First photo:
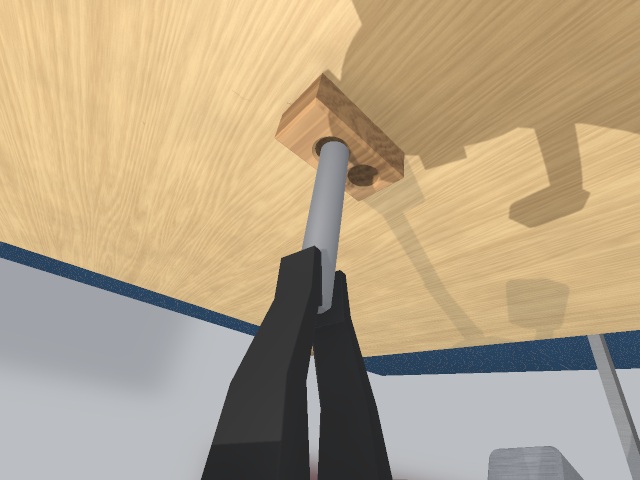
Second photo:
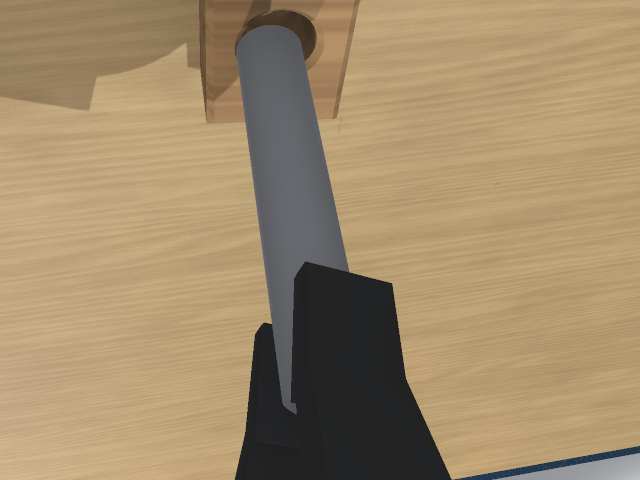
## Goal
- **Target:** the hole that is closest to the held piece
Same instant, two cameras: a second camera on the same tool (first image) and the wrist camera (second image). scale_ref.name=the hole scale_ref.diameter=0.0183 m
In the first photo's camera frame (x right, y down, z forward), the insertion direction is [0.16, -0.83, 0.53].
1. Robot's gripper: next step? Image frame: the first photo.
Shift the held piece 2.0 mm left and 2.1 mm to the far side. Then push it straight in.
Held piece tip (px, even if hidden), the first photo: (335, 150)
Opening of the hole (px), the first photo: (331, 152)
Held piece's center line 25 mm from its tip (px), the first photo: (329, 184)
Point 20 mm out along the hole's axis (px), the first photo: (326, 179)
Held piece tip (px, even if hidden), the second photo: (268, 46)
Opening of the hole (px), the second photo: (280, 46)
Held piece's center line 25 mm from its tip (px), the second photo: (281, 123)
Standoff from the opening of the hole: 0.3 mm
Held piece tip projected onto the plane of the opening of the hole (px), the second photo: (268, 45)
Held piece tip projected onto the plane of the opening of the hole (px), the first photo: (335, 150)

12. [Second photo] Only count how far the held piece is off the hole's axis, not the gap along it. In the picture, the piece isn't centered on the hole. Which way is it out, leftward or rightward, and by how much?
Leftward, 2.7 mm

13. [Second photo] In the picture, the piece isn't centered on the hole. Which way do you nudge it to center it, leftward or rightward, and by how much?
Rightward, 2.7 mm
